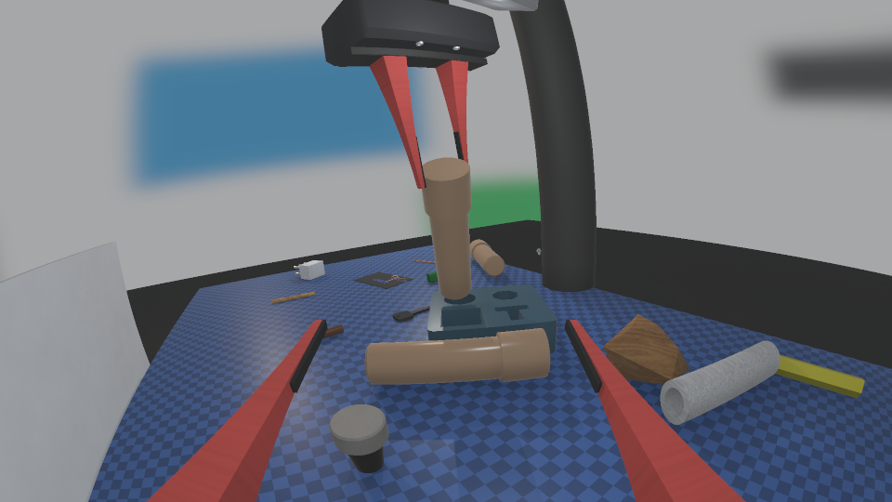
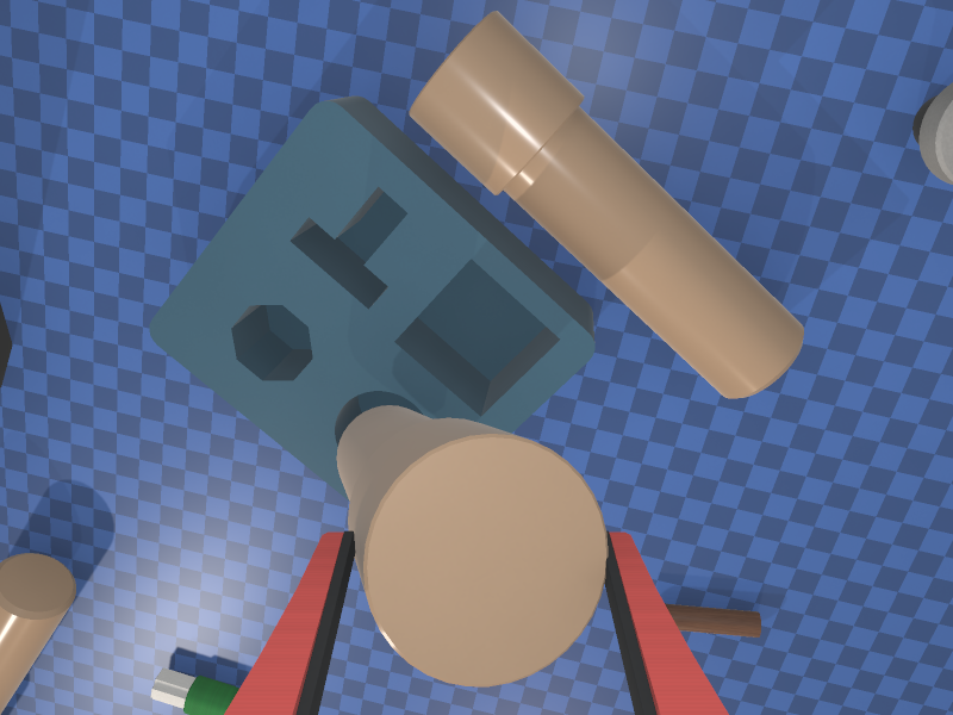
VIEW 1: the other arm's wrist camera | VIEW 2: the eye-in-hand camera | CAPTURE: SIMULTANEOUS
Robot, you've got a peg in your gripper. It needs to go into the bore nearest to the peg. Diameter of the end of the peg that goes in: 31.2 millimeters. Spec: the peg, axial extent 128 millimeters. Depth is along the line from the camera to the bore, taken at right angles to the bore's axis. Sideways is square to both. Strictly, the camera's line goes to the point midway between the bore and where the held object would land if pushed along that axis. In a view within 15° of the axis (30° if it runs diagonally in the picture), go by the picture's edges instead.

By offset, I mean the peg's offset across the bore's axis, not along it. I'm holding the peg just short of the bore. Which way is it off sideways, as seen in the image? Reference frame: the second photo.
Right.

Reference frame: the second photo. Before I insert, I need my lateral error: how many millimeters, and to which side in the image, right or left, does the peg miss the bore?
4 mm, right

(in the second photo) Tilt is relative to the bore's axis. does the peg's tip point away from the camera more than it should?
yes

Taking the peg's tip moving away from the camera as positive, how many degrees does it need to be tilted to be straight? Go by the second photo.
-28°

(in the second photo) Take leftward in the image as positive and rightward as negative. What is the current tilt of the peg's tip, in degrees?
9°

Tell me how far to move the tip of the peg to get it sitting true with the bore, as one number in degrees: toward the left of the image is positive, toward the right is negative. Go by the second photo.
-9°
